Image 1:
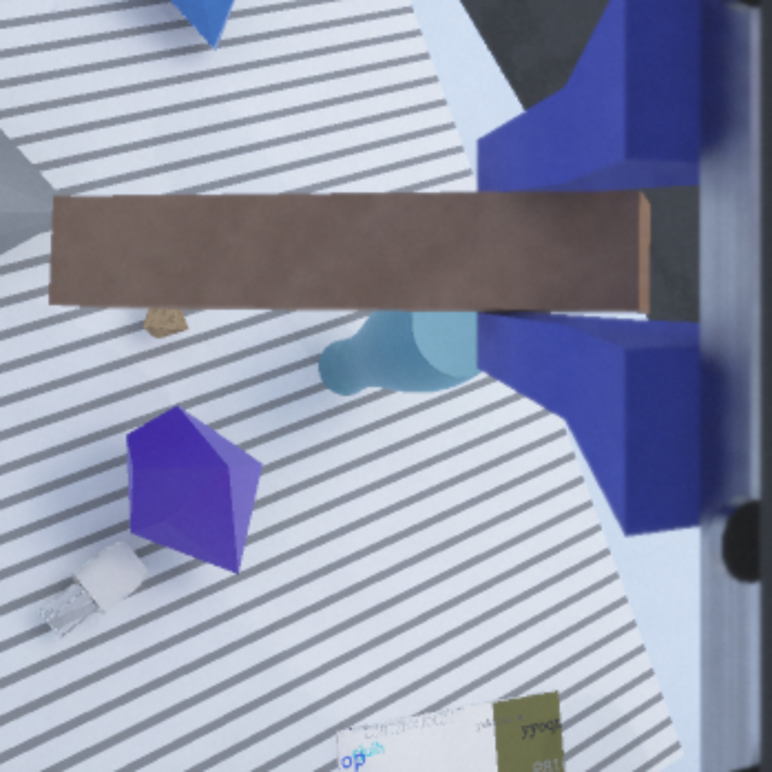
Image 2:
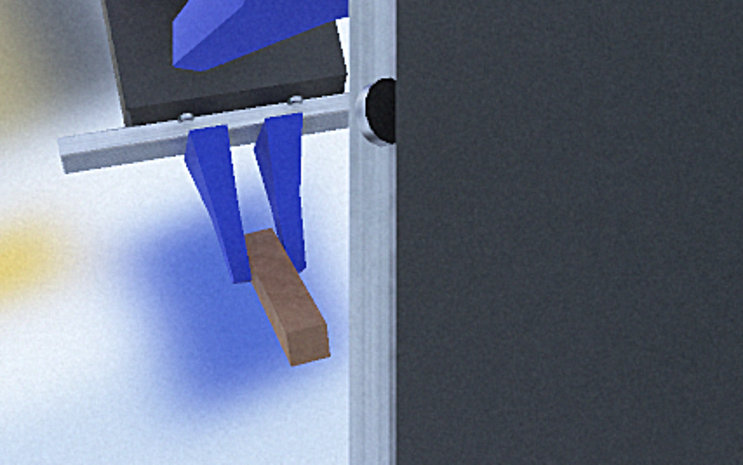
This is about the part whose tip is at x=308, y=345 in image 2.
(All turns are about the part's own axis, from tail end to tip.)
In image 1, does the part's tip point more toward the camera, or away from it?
Away
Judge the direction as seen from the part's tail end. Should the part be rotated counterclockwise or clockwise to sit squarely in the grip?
Counterclockwise
